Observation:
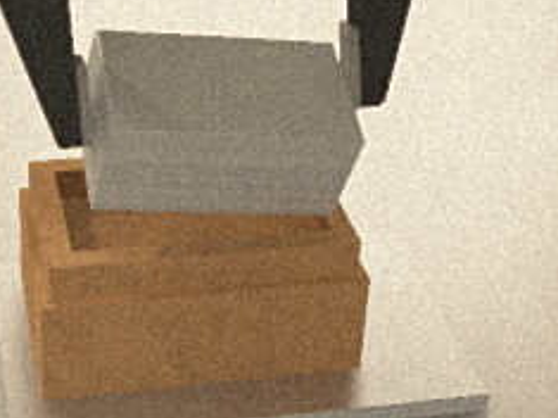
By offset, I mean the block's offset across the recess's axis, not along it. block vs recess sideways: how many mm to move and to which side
2.5 mm, left

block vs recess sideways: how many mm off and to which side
2.5 mm, right

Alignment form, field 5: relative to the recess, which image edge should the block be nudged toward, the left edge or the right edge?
Left edge

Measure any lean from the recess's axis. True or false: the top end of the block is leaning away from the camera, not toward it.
False

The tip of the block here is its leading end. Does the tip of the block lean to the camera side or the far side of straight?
It leans to the far side, by 16°.

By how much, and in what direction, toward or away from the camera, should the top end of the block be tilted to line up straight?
16° away from the camera

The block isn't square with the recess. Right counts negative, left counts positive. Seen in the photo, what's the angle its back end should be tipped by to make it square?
11°

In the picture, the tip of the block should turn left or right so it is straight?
right

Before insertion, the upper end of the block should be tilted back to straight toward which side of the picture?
Left
